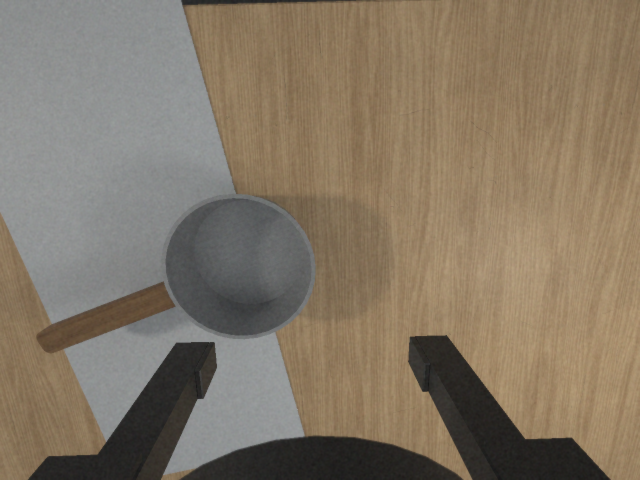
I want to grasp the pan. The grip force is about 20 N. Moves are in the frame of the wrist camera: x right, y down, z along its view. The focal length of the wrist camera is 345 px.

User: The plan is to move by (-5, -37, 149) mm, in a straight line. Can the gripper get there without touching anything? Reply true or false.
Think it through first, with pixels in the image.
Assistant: Path of the gripper's tip: (313, 351) to (311, 253)
Height above the table: 194 mm to 40 mm
Nothing is in the way.
Answer: true

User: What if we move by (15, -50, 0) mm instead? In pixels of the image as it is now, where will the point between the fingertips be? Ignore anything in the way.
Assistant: (347, 236)

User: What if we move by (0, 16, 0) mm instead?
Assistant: (312, 388)

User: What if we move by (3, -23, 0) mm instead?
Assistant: (320, 300)

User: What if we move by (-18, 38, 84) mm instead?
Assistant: (288, 367)

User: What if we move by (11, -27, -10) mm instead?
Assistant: (339, 292)

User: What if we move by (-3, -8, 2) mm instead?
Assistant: (307, 332)

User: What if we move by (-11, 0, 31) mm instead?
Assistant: (294, 332)

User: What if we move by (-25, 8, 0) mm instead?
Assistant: (255, 370)
